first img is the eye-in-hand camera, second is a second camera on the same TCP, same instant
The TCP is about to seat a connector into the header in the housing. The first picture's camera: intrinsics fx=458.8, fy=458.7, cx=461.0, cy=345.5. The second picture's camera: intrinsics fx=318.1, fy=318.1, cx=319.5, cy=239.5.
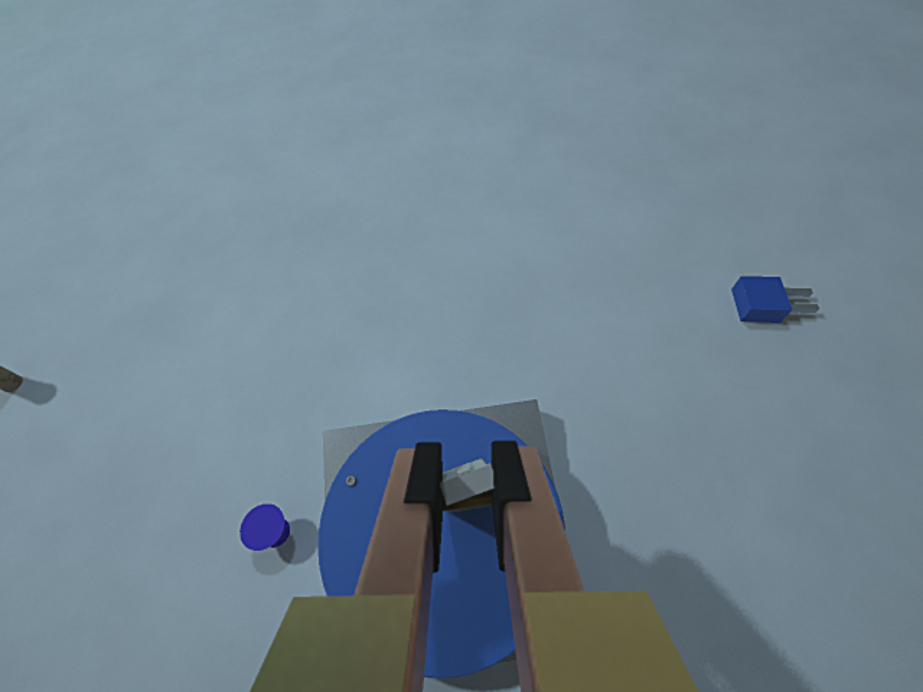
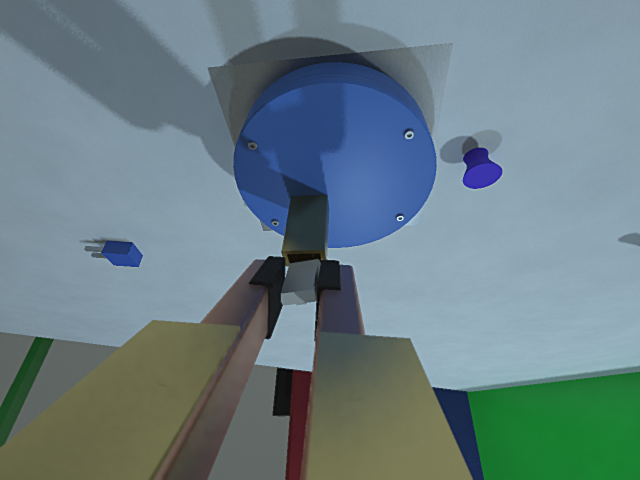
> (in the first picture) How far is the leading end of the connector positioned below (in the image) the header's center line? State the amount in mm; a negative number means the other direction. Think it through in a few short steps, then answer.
Leading end at (464, 474), header at (467, 489)
Gap along the axis ≈ 0.9 mm
Pushed straight in, it lands at (464, 474)
Its miss has a component of 14.2 px up in the image
Scale that way ≈ 2.88 px/mm
Offset = 14.2 / 2.88 = 4.9 mm
Final answer: -4.9
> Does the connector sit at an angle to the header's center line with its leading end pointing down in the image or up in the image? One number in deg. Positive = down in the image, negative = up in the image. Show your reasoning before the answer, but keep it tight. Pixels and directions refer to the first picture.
Leading end at (464, 474)
20 mm back along its center line: (468, 483)
If it were straight, that would be at (463, 468)
The difference has a component of 14.8 px down in the image
At about 3.24 px/mm, that's 14.8 / 3.24 = 4.6 mm
Its tail end leans asin(4.6 / 20) = 13° that way, so its leading end points up in the image
Final answer: -13
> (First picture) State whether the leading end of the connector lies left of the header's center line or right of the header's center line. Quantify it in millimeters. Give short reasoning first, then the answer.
Leading end at (464, 474), header at (467, 489)
Gap along the axis ≈ 0.9 mm
Pushed straight in, it lands at (464, 474)
Its miss has a component of 2.4 px left
Scale that way ≈ 2.77 px/mm
Offset = 2.4 / 2.77 = 0.9 mm
Final answer: 0.9 mm left
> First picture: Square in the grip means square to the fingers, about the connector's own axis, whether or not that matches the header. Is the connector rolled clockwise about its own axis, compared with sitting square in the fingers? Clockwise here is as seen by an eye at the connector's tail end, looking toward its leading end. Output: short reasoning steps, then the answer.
Across its leading end, its midline runs from (444, 482) to (485, 467)
Square in the fingers, that would run from (443, 475) to (486, 473)
So it's rolled about 18° counterclockwise
Final answer: no
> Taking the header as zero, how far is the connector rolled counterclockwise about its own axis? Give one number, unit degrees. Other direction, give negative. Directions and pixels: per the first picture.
11
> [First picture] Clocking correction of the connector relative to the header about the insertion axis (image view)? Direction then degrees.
CW 11 deg
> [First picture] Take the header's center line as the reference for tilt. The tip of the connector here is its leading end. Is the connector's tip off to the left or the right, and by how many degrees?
The left, 5°
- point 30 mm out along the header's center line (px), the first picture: (465, 482)
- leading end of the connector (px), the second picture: (305, 266)
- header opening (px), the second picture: (304, 258)
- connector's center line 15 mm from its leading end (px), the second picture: (300, 286)
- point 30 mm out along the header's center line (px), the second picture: (298, 313)
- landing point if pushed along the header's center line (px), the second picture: (306, 264)
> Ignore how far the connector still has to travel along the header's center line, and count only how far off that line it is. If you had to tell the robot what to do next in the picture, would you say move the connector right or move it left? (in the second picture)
I'd say move it left.
